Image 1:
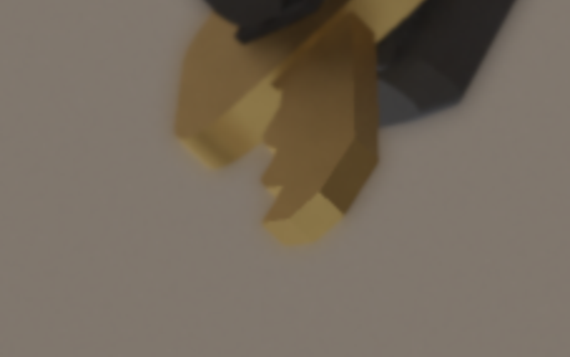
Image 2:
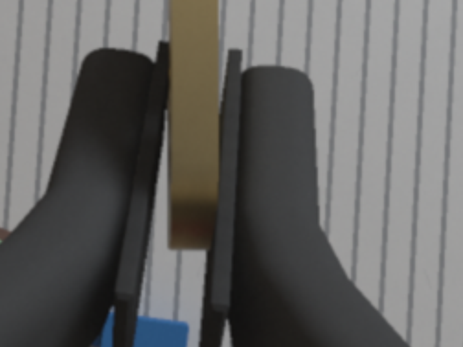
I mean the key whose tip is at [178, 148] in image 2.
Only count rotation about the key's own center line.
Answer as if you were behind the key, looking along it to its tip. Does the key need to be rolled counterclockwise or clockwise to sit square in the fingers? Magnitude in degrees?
clockwise, 6°

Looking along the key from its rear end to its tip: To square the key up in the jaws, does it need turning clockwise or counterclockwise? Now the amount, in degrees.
clockwise, 6°

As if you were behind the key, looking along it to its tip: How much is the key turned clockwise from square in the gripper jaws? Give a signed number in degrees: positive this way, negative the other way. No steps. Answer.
-6

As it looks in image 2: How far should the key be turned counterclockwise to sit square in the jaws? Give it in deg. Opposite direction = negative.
-6
